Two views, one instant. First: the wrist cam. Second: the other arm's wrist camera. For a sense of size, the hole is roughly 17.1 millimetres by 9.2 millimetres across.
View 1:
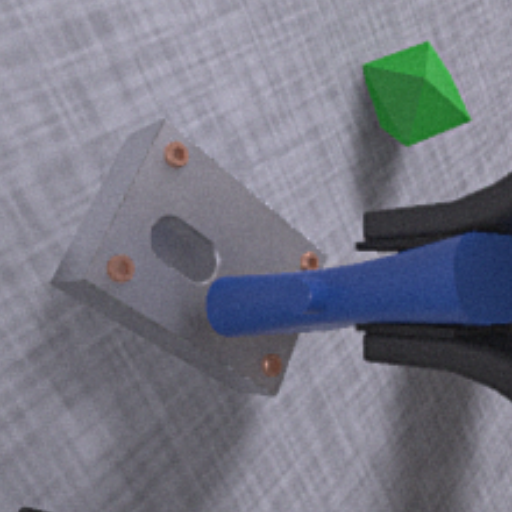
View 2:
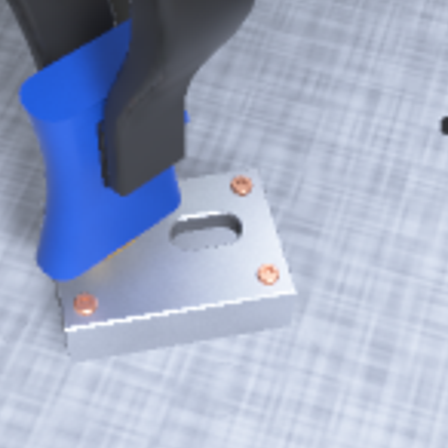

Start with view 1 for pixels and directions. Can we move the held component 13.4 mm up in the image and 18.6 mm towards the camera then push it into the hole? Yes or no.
No. Swing the held component's back end 3.0° down in the image, pivoting on its leading end. Turn it 29.4° clockwise, as seen from its back end. Then make that move, and push it straight in.

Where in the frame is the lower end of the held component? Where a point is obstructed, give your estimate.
(262, 307)

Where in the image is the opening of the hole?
(186, 250)

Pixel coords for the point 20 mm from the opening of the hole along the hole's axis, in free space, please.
(249, 240)

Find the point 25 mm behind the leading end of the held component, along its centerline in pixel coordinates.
(347, 298)

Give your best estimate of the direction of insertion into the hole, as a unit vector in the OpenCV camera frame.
[-0.63, 0.04, 0.78]

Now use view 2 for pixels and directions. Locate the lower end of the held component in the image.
(109, 240)

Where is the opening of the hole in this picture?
(205, 230)

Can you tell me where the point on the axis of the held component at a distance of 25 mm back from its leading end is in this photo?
(110, 175)

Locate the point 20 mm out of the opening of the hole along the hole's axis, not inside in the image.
(208, 176)

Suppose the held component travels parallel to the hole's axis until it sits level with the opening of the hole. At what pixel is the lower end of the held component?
(110, 242)

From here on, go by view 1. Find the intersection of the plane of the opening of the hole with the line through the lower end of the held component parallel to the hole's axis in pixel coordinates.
(259, 307)

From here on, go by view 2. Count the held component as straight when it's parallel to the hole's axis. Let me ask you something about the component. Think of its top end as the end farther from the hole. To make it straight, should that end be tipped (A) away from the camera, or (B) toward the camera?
A

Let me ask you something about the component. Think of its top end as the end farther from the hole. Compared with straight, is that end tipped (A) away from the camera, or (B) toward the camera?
B
